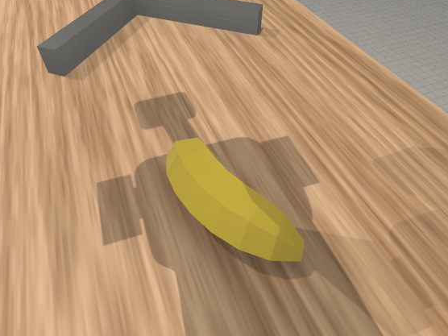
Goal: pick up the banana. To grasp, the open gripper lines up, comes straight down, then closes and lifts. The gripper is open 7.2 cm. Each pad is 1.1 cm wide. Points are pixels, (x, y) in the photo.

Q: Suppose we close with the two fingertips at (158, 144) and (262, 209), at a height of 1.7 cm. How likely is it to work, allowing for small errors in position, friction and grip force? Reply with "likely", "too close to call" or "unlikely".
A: unlikely
